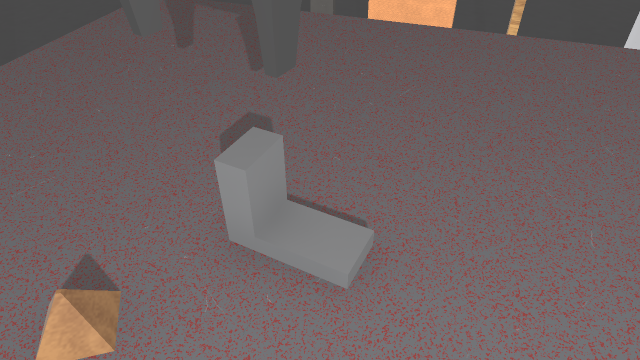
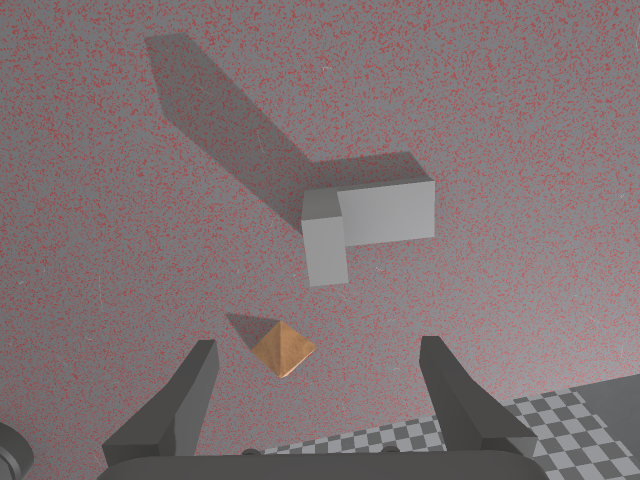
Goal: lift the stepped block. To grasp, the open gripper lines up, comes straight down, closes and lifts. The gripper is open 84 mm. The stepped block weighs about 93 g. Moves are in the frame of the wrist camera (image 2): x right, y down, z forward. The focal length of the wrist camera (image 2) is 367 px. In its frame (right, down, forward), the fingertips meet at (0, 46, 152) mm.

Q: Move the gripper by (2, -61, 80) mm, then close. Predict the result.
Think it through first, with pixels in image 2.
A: Open fingertips: (256, 216) and (389, 214)
Their height above the table: 39 mm
Way in: clear.
The fingers overlap it by 30 mm from their tips.
Width at the pads: 24 mm
Once gripped, the pads press on it head-on.
Weight: about 93 g
Center of mass: (348, 223), 22 mm horizontally from the middle of where it's gripped
The pads can hold that.
Answer: It's held firmly, and lifts cleanly.

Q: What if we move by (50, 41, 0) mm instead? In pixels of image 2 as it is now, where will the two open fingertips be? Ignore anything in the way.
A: (337, 451) and (539, 447)

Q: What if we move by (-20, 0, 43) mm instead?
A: (202, 327) and (359, 325)

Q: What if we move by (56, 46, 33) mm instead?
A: (347, 423) and (513, 420)

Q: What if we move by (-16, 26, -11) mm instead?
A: (168, 427) and (386, 423)

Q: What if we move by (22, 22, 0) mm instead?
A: (270, 405) and (472, 402)

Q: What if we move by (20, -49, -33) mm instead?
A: (250, 232) and (509, 228)

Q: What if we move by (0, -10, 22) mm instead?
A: (230, 316) and (407, 313)

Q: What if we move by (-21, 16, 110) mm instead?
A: (231, 327) and (349, 325)
